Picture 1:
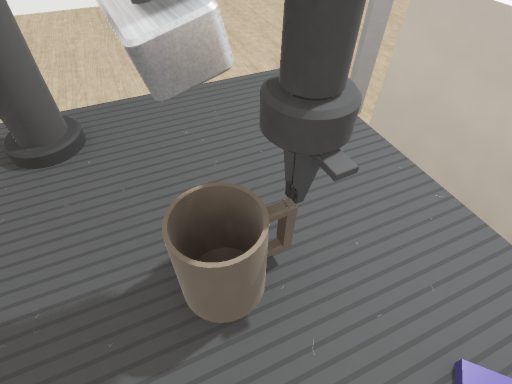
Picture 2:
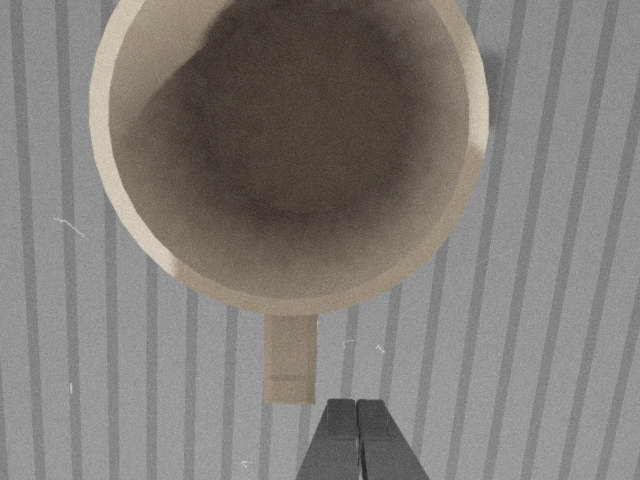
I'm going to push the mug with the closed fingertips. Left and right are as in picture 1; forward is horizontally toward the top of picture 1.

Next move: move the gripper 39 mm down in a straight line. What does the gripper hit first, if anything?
Nothing
